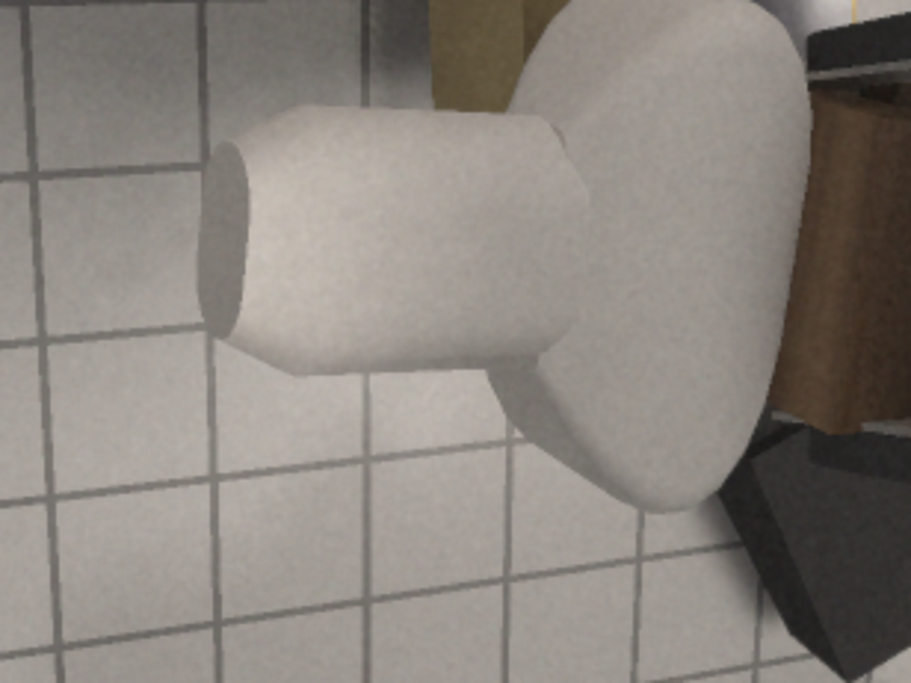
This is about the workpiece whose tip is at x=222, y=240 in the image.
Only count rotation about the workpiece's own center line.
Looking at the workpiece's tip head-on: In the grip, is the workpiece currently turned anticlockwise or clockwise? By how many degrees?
14° clockwise
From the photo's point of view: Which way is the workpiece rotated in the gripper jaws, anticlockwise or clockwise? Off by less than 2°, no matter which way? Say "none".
clockwise
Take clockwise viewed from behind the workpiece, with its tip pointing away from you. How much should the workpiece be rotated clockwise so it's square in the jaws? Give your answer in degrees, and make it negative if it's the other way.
14
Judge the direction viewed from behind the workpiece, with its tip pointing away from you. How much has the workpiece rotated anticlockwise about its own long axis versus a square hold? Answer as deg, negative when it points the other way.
14
